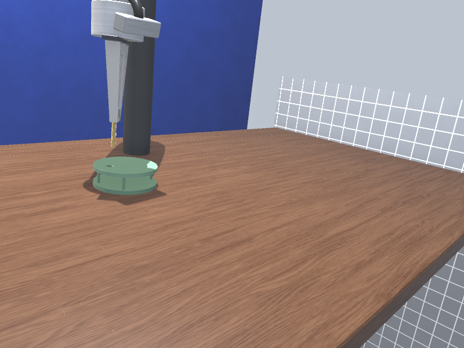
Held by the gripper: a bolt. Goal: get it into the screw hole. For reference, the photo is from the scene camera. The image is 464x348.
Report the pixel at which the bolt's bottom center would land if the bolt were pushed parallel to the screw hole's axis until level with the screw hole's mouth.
(112, 166)
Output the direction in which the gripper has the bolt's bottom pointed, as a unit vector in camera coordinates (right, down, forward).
[-0.11, 0.96, 0.25]
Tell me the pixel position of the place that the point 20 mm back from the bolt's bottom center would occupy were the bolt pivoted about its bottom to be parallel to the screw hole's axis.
(113, 134)
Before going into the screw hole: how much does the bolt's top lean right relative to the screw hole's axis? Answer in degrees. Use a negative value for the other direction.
0
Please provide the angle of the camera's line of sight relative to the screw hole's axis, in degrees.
74
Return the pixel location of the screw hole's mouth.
(110, 165)
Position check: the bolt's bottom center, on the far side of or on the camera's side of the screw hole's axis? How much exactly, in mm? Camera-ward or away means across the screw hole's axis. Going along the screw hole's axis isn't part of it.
Can't tell exactly from this view: probably between 9 mm to the camera's side and 17 mm to the far side. A closer look or another angle would help.
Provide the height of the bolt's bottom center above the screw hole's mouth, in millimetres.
36
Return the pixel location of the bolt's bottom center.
(113, 146)
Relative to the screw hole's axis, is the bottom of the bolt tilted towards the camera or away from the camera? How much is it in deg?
Can't tell exactly from this view: probably between 30° towards and 7° away. I'd look again from closer, or from another side.
